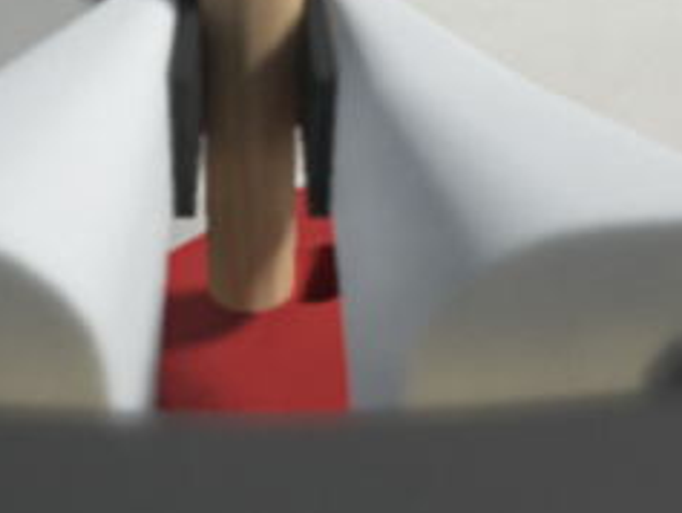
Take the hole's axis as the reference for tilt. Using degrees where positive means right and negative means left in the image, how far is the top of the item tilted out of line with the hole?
20°

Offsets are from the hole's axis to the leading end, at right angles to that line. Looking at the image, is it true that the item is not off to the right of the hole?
Yes

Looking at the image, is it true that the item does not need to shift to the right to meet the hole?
No

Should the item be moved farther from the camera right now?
Yes

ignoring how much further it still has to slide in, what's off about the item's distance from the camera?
it's too close

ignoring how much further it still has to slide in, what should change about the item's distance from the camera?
make it farther
